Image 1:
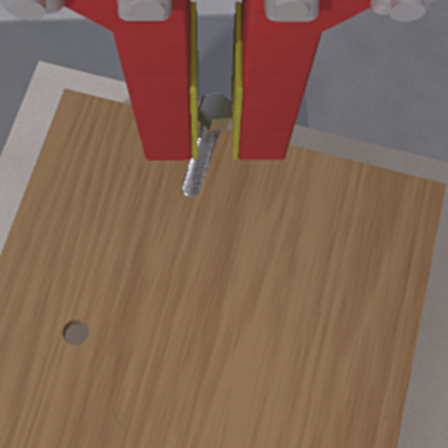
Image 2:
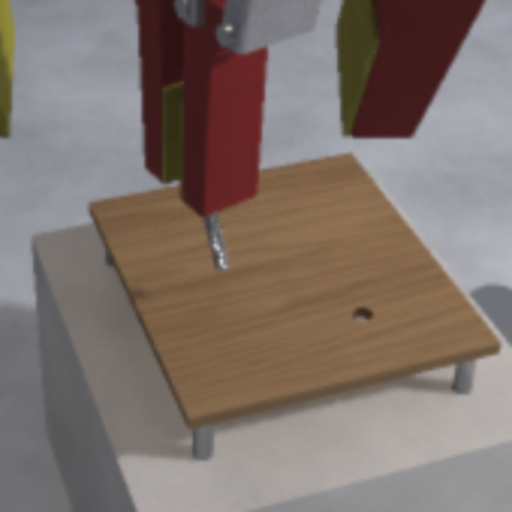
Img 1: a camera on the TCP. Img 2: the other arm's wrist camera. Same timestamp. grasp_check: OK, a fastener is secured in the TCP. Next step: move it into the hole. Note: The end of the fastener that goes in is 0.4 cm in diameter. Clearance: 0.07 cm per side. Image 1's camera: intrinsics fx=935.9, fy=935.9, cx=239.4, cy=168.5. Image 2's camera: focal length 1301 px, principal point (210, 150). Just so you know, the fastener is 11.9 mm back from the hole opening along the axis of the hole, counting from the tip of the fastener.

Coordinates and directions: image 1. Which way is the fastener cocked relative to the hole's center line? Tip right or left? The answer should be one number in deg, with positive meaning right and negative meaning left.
-11.8
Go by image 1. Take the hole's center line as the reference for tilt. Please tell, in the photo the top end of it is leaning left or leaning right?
right
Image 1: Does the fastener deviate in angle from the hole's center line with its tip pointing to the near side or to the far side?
near side
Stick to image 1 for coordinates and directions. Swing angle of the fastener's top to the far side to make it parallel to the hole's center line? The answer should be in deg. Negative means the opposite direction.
-5.6
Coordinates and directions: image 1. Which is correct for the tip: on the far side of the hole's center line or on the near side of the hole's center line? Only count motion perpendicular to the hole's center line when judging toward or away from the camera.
far side
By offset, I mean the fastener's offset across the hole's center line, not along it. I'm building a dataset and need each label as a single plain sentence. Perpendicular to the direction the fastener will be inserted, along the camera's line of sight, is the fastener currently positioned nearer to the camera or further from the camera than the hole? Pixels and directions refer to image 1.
It is positioned further from the camera.
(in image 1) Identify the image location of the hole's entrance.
(75, 331)
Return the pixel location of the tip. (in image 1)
(190, 189)
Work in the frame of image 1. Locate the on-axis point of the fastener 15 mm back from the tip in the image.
(203, 150)
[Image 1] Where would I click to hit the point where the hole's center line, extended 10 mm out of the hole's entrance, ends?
(69, 319)
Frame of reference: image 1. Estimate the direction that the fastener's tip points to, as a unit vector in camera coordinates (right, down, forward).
[-0.20, 0.52, 0.83]
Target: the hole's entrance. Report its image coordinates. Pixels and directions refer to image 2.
(362, 314)
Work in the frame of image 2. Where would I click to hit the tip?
(222, 265)
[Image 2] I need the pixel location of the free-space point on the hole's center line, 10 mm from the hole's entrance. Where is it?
(365, 283)
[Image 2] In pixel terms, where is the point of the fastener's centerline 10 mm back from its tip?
(214, 233)
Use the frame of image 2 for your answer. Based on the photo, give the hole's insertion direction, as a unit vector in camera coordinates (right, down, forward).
[-0.01, 0.83, 0.55]
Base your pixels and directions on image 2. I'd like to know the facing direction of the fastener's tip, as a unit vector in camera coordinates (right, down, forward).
[0.20, 0.85, 0.49]
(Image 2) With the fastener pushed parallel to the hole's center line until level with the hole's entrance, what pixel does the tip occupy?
(221, 302)
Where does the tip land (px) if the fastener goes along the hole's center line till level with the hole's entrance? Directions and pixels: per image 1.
(191, 209)
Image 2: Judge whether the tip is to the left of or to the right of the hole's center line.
left
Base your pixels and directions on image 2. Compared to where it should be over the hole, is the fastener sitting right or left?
left
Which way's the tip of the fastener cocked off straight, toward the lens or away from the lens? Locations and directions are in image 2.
Toward
